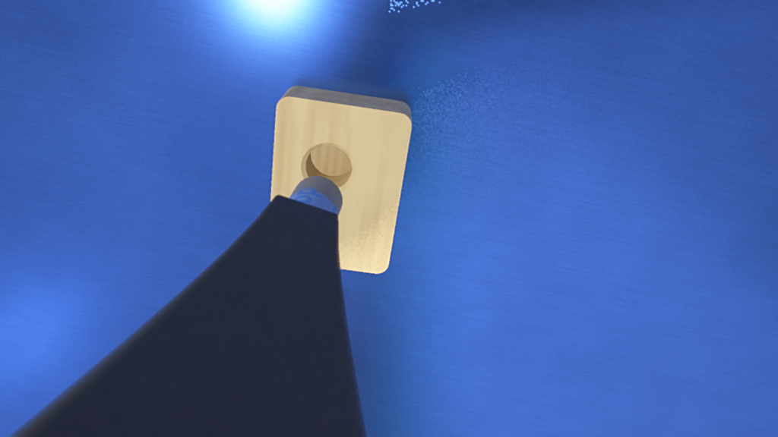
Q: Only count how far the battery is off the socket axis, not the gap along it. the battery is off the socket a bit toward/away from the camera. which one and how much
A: away, 1.0 mm
